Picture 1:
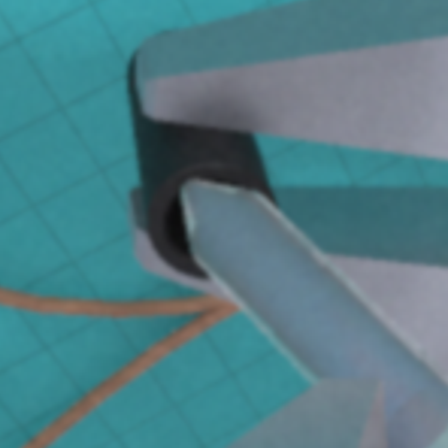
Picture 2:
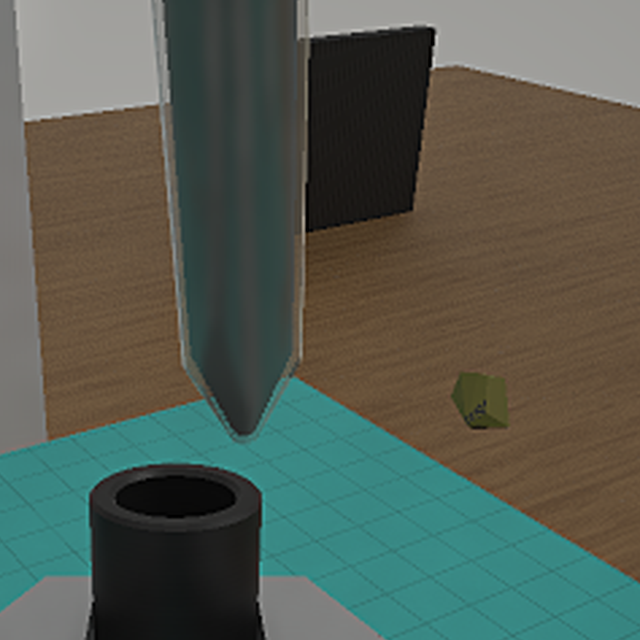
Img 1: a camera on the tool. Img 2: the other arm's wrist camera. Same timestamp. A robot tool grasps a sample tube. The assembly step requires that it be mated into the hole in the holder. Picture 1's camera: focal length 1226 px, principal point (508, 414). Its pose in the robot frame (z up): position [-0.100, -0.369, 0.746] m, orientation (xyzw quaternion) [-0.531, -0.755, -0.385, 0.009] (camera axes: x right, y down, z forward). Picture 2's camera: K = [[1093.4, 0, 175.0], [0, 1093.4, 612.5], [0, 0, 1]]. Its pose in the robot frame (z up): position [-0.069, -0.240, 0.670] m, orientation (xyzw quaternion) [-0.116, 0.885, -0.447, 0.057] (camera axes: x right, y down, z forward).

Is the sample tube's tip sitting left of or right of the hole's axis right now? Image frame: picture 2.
right
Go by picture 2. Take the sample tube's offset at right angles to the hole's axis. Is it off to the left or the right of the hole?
right
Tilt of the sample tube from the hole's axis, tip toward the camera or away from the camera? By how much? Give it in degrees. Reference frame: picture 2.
24 deg away
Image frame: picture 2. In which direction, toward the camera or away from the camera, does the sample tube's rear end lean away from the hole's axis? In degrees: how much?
24 deg toward
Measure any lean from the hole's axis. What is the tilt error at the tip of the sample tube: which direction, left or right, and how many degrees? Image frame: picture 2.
Right, 3°
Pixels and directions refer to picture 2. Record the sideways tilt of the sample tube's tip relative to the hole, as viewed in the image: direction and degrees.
Right, 3°
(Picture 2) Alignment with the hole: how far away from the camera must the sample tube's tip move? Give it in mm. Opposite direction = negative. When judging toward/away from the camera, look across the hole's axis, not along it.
-3
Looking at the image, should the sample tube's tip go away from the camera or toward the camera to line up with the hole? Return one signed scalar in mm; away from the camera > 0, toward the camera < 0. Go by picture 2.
-3
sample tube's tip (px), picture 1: (191, 189)
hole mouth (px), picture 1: (214, 224)
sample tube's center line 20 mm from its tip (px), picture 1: (292, 291)
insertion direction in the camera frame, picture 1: [-0.29, -0.58, 0.76]
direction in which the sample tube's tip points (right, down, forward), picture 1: [-0.62, -0.59, 0.51]
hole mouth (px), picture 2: (175, 492)
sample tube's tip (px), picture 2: (244, 434)
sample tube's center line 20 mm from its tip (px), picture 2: (237, 225)
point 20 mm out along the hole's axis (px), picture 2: (175, 245)
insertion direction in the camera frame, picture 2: [0.00, 0.88, 0.47]
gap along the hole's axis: 4 mm
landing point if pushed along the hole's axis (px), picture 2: (242, 478)
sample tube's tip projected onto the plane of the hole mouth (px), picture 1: (188, 174)
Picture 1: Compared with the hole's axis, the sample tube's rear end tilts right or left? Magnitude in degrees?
22 deg right
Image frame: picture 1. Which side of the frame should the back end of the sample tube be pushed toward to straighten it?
Left
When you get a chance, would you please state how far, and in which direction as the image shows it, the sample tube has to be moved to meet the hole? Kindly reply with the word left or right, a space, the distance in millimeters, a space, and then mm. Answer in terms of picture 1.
right 2 mm
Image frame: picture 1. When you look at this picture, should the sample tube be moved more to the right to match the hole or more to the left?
right
